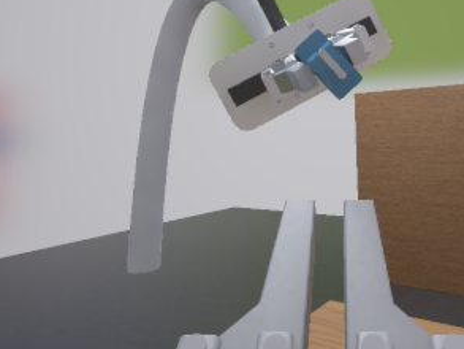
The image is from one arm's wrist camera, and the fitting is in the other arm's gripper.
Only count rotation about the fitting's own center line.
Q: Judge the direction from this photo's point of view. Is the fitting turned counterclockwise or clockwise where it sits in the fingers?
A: counterclockwise
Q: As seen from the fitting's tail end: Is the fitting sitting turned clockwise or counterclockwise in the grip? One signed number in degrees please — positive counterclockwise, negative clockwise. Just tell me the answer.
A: -15
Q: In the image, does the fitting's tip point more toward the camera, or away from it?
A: toward
